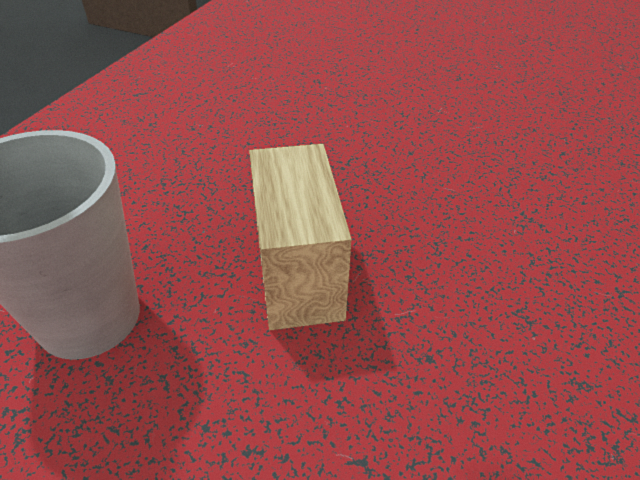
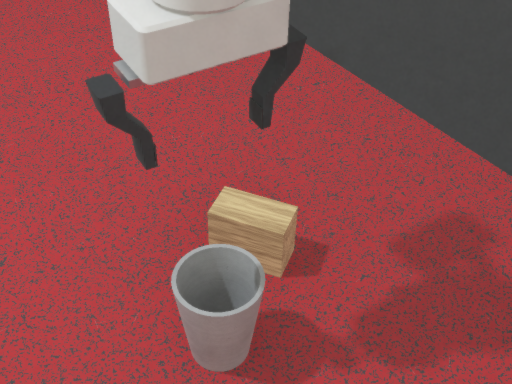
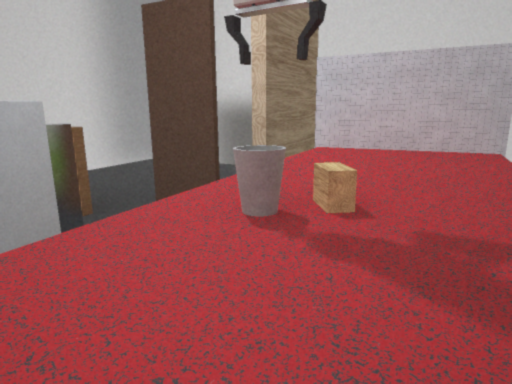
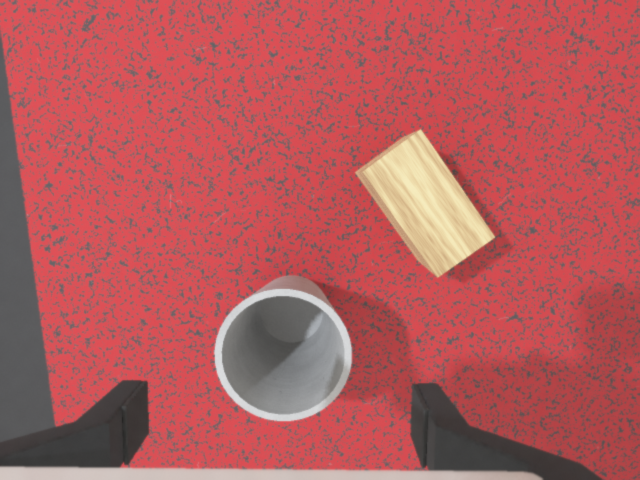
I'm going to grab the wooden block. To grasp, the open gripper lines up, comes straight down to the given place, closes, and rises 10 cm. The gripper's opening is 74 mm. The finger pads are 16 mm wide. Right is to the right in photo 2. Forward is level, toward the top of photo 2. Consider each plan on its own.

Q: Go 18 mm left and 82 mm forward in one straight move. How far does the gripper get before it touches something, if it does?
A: All the way

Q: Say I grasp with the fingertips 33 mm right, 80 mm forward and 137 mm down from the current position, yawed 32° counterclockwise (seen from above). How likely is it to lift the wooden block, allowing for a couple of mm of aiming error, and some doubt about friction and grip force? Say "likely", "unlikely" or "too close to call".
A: too close to call

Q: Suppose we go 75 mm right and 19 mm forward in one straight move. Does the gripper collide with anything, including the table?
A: No.

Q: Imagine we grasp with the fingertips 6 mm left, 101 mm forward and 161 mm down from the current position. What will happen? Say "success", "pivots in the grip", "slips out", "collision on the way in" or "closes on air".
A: slips out

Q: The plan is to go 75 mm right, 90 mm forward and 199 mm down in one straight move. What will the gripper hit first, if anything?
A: The wooden block

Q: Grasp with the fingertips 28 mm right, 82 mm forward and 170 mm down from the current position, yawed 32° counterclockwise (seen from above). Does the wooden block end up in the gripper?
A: Yes
